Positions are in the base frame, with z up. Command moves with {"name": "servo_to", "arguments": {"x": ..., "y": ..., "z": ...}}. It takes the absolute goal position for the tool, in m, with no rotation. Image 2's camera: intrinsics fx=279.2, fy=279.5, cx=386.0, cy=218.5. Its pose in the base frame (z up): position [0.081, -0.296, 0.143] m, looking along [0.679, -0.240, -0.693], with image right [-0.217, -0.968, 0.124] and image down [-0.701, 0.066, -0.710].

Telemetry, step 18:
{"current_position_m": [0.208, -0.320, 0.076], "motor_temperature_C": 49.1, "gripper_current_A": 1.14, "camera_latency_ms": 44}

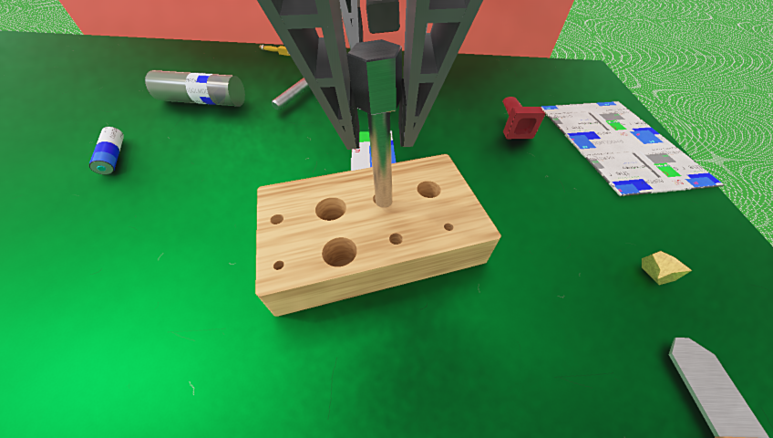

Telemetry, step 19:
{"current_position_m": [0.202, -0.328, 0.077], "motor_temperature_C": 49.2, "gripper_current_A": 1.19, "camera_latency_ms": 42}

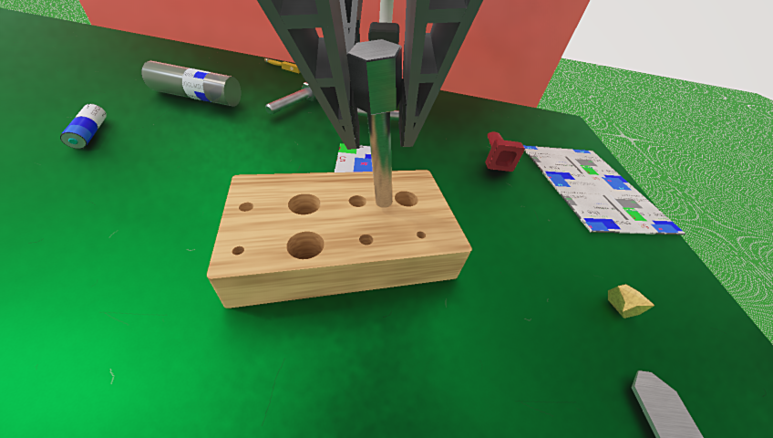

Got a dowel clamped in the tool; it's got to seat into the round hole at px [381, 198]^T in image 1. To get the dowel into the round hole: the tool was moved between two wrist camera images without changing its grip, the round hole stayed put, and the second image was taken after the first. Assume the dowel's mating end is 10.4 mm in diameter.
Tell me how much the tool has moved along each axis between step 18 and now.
[-0.006, -0.008, 0.001]
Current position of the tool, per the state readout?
[0.202, -0.328, 0.077]
